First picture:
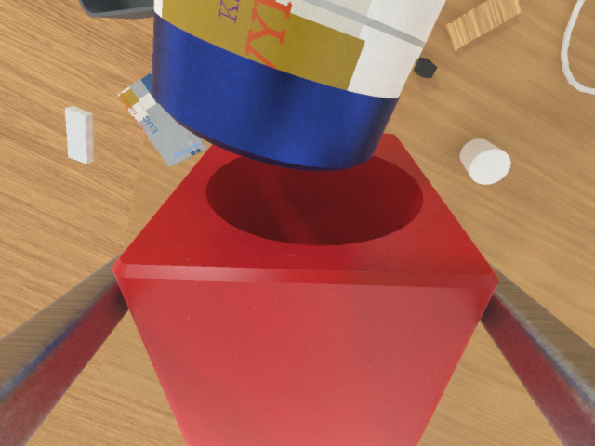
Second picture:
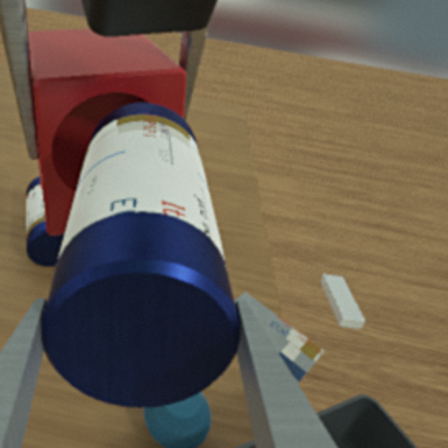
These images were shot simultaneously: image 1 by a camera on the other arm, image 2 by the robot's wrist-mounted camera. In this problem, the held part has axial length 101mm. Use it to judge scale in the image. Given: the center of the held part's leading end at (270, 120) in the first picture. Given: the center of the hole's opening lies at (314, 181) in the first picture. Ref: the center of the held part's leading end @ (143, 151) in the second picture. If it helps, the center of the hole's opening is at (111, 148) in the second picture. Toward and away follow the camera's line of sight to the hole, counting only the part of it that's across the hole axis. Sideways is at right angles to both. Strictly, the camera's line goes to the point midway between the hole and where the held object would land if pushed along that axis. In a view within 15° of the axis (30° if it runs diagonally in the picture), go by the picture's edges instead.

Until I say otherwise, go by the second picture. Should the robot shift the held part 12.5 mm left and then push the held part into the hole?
No. Tilt the held part's rear end 14 deg right and 8 deg farther from the camera, pivoting on its leading end. Then make that move, and guide it straight in.
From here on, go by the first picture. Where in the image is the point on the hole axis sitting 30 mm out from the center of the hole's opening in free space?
(319, 61)
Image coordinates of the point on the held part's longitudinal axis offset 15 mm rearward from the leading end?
(288, 50)
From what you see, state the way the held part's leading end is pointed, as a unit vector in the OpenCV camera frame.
[-0.30, 0.78, 0.54]
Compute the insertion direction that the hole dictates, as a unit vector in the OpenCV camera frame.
[-0.03, 0.84, 0.54]
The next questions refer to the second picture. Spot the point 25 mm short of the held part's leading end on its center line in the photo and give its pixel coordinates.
(142, 180)
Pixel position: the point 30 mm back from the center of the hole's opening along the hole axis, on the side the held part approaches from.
(126, 180)
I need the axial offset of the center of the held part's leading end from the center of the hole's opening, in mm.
18.1
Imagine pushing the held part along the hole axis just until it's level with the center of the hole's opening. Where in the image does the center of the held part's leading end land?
(133, 134)
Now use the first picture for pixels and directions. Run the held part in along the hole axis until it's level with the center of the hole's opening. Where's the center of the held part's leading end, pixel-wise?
(273, 190)
